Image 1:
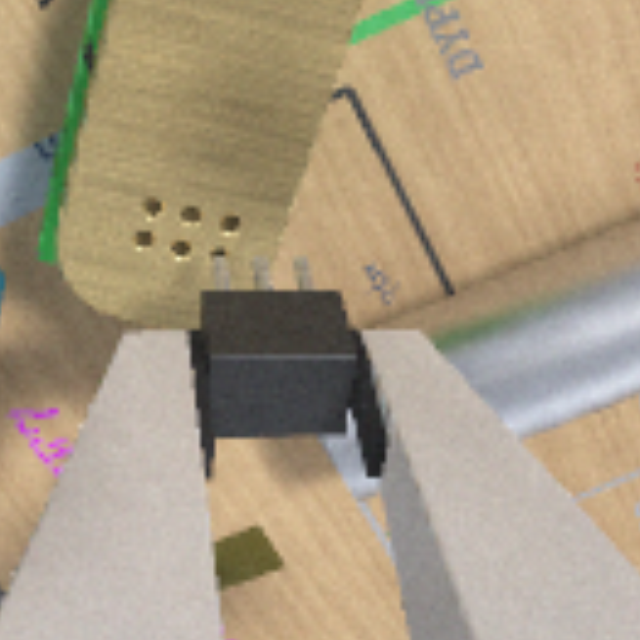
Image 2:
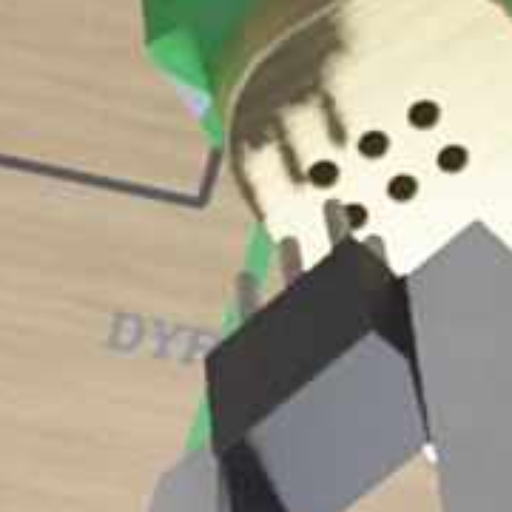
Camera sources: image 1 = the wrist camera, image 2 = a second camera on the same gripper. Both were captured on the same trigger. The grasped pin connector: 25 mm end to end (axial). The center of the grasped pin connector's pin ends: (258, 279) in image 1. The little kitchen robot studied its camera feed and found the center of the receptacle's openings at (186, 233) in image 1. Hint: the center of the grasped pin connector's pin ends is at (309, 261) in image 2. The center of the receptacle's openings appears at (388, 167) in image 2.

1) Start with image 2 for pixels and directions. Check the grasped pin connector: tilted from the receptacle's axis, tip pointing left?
No
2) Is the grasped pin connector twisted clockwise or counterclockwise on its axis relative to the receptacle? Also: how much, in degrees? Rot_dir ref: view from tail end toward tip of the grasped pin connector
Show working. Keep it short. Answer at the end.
Across its tip, its midline runs from (260, 303) to (359, 219)
Matched to the receptacle, that would run from (251, 293) to (368, 229)
So it's rolled about 13° counterclockwise
Final answer: 13 deg counterclockwise
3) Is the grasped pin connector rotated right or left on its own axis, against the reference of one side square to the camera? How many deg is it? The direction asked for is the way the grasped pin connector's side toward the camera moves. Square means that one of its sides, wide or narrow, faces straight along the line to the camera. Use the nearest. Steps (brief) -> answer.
Across its tip, its midline runs from (260, 303) to (359, 219)
Square to the camera, that would run from (242, 274) to (376, 249)
So it's rolled about 34° left
Final answer: 34 deg left
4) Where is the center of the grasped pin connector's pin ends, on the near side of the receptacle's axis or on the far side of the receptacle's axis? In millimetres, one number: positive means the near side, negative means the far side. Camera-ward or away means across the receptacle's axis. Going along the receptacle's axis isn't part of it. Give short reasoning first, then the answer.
Image 2: tip at (309, 261), receptacle at (388, 167)
Image 1: tip at (258, 279), receptacle at (186, 233)
Let g be the gap along the axis, d the offset away from image 2's camera, and s the offset to the right in image 2
s ≈ -8.8 mm
In image 2 it looks 5.5 mm out along the axis: 0.45 g + 0.89 d + 0.05 s = 5.5
In image 1 it looks 5.7 mm out along the axis: 0.53 g - 0.73 d - 0.43 s = 5.7
Solving: g = 7.5 mm, d = 2.9 mm
Final answer: -2.9
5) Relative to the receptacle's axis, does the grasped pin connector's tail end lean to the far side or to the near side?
Far side
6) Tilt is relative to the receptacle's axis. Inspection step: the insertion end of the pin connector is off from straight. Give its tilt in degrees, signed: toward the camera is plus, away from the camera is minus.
4°
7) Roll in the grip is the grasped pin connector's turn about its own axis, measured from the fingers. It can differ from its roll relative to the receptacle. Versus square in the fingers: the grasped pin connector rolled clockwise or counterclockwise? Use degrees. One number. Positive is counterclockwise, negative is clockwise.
0
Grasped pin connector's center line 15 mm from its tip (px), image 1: (271, 348)
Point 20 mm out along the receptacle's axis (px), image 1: (186, 325)
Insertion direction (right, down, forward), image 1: [0.05, -0.53, 0.84]
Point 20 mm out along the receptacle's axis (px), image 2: (425, 274)
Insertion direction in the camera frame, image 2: [-0.01, -0.44, 0.90]
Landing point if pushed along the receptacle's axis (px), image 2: (300, 222)
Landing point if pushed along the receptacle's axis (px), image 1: (255, 246)
